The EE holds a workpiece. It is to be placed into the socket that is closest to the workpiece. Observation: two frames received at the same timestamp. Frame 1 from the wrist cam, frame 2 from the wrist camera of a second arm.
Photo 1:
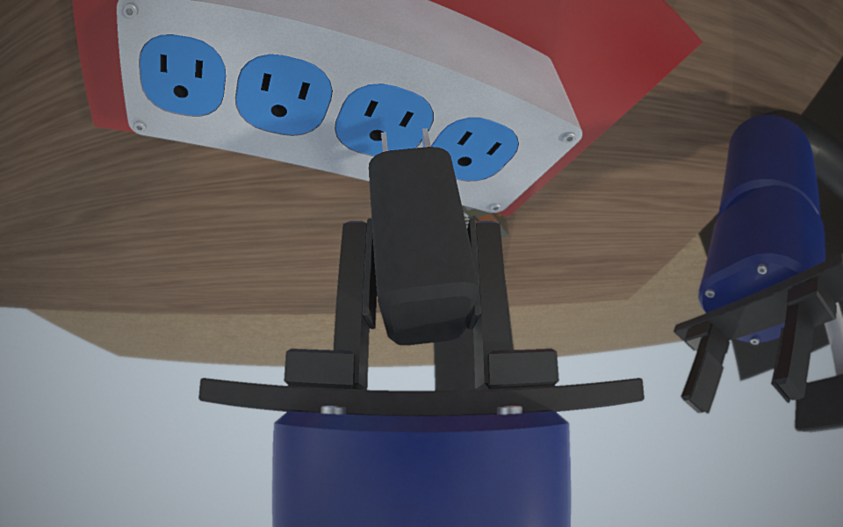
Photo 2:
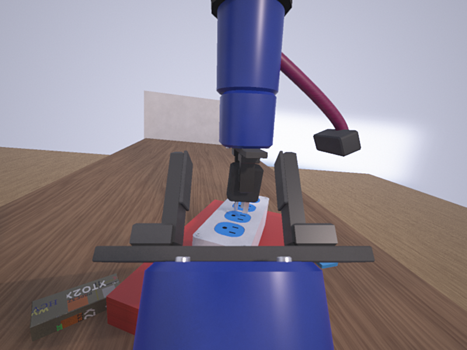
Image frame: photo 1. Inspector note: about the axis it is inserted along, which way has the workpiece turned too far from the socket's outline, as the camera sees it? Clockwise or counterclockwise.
counterclockwise
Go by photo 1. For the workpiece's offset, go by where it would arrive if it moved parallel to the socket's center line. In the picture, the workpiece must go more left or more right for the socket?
More left
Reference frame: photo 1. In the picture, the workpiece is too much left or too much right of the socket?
Too much right
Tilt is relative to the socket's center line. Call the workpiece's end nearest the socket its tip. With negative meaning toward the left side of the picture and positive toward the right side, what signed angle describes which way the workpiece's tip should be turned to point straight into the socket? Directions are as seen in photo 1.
+5.0°
